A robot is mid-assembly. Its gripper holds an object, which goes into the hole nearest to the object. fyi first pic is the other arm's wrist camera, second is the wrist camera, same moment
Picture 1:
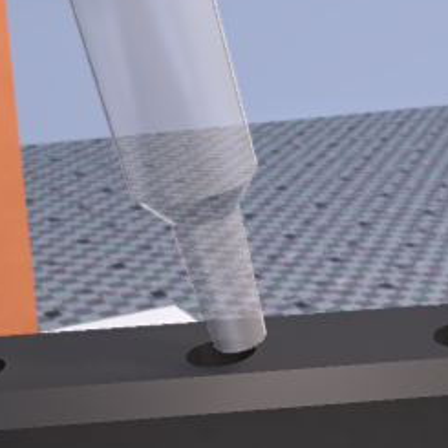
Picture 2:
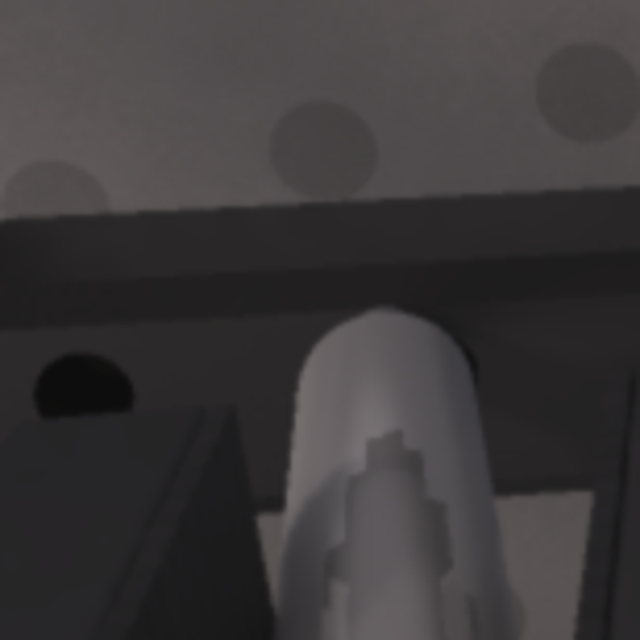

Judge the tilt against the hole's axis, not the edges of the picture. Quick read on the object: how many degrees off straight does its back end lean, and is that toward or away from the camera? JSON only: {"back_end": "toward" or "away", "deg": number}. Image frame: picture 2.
{"back_end": "toward", "deg": 9}
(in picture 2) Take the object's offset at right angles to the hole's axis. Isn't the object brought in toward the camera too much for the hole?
Yes
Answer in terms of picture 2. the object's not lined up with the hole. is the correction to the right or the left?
to the right
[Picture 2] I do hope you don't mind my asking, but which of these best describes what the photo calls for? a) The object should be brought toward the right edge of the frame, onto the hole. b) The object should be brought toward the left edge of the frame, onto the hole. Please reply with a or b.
a
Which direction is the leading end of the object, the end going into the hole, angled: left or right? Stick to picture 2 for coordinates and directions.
left
